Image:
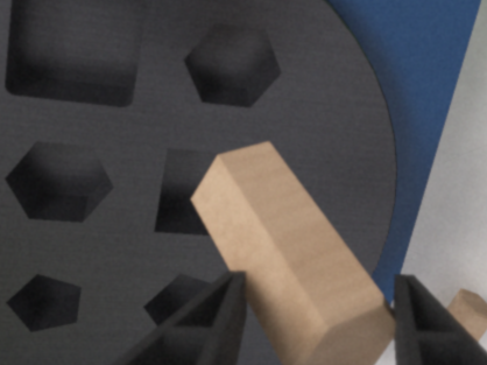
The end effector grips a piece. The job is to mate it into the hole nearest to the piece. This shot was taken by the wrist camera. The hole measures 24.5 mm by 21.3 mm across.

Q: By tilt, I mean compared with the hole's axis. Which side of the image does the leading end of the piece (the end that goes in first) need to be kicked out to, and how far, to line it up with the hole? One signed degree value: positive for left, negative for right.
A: -17°
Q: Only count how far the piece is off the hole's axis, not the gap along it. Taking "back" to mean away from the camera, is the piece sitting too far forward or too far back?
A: too far back
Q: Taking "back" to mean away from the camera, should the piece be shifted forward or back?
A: forward
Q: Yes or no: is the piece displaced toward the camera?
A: No
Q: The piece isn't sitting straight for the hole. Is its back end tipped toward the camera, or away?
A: Away
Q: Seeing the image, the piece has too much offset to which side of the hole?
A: The left
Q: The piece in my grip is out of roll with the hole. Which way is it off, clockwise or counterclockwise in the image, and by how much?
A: Counterclockwise, by 11°.
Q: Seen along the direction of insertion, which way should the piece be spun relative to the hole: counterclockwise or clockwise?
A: It should be spun clockwise.
